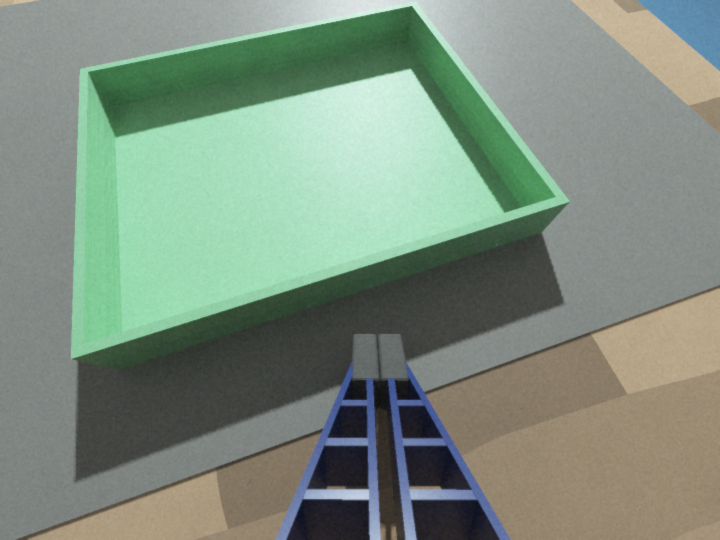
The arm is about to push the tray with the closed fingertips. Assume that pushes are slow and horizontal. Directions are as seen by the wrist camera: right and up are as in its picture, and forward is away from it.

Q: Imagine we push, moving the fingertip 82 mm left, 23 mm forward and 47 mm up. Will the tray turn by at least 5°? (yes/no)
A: yes
